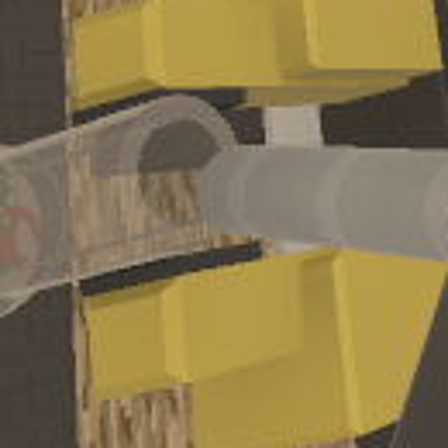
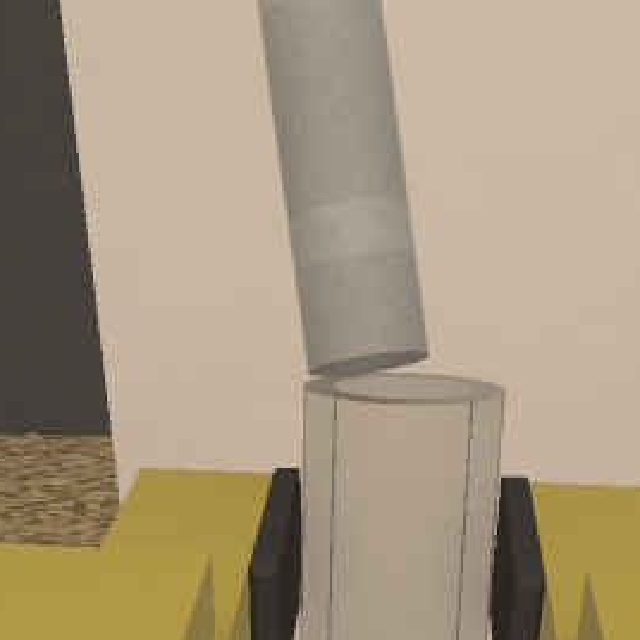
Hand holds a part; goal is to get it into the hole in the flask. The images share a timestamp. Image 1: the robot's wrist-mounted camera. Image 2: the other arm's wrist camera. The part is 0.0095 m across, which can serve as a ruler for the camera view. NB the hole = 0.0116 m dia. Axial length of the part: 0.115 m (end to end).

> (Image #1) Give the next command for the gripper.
Swing the part's tail end 8° toward the top of the picture and 17° to the far side, pivoting on its tip. Move the part 3.4 mm toward the top of the picture and 4.9 mm to the near side. Then guide it straight in.
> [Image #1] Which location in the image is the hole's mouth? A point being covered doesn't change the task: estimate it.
(182, 171)
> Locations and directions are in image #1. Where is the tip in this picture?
(237, 188)
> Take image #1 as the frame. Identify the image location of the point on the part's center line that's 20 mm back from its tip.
(324, 195)
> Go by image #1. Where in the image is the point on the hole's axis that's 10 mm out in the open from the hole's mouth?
(243, 153)
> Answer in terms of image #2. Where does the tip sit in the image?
(368, 364)
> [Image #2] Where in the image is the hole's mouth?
(404, 387)
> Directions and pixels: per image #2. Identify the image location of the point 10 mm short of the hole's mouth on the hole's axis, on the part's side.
(409, 262)
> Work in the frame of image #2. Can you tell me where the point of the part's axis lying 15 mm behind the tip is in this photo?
(342, 172)
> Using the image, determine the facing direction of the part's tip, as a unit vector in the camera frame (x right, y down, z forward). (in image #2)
[0.14, 0.99, 0.03]
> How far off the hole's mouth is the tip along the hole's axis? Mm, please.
2.5 mm
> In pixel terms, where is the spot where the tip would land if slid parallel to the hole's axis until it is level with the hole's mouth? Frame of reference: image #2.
(367, 396)
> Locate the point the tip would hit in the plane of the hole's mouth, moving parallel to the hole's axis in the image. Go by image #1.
(222, 192)
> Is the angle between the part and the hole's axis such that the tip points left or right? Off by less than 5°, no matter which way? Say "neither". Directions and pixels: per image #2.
Right
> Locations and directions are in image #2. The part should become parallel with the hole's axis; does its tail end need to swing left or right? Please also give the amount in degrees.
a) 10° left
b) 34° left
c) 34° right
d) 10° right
d
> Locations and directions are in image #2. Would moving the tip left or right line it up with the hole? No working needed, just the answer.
Right
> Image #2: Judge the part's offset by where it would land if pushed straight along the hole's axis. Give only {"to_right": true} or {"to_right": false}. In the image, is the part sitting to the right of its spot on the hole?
{"to_right": false}
